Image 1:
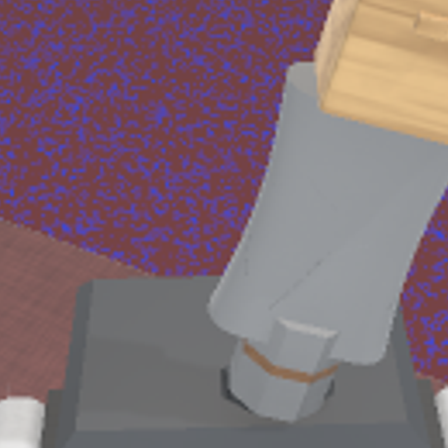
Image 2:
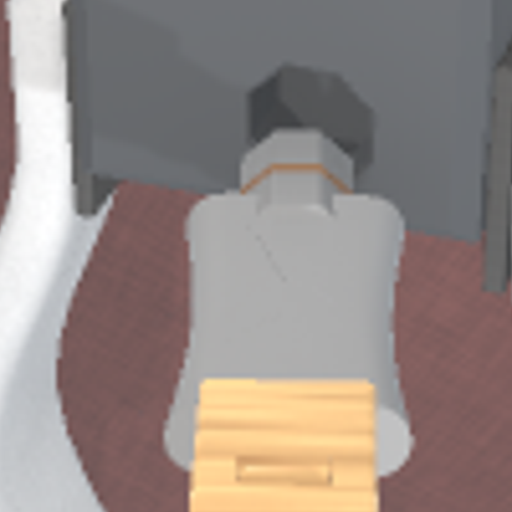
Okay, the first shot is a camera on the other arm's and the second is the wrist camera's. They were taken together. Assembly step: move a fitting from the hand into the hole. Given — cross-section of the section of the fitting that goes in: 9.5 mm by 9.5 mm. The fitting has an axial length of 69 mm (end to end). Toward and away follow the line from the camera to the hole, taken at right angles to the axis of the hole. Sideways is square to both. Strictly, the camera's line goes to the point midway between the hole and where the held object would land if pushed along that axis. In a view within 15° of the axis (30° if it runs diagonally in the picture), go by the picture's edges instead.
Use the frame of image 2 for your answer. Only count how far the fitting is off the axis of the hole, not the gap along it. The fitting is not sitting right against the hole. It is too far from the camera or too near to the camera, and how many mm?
Too far from the camera, by 3.7 mm.
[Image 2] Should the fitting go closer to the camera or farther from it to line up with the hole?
Closer
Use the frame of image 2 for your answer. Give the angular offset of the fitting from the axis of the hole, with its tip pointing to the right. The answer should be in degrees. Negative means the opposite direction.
-17
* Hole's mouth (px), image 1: [277, 381]
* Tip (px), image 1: [273, 390]
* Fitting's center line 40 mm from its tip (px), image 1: [405, 44]
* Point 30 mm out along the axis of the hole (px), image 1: [275, 118]
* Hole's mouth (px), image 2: [309, 128]
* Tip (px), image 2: [297, 174]
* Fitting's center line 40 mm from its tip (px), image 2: [285, 491]
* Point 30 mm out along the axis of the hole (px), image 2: [186, 313]
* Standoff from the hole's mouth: 1.6 mm
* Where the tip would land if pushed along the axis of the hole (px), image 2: [303, 165]
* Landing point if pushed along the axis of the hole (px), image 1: [273, 402]
